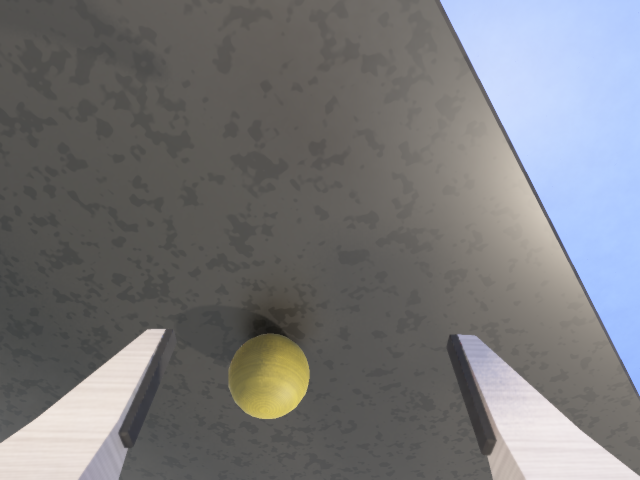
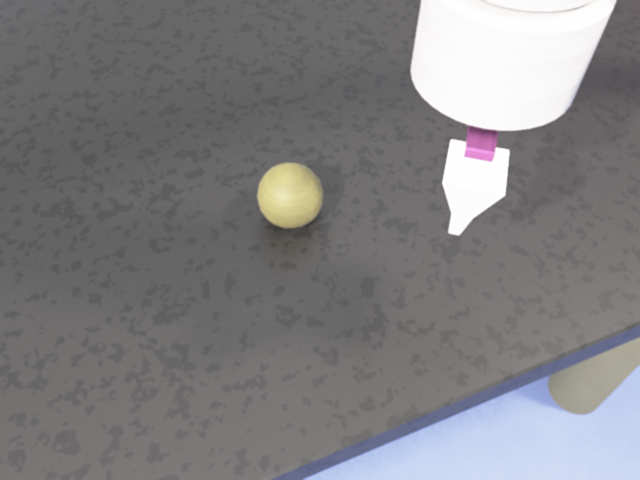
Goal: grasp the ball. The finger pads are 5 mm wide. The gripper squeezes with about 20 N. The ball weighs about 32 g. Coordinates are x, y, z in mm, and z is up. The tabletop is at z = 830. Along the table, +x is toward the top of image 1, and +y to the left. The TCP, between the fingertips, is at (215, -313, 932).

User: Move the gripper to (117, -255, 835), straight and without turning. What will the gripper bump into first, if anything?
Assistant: The ball

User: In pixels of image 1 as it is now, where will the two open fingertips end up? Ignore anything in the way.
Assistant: (160, 335) and (283, 338)

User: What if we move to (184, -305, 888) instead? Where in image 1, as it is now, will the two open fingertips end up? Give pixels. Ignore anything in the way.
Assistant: (203, 312) and (387, 316)

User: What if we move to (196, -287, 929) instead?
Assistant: (107, 371) and (348, 375)

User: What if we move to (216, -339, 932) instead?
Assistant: (268, 333) and (541, 338)

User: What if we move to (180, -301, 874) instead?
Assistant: (204, 296) and (373, 300)
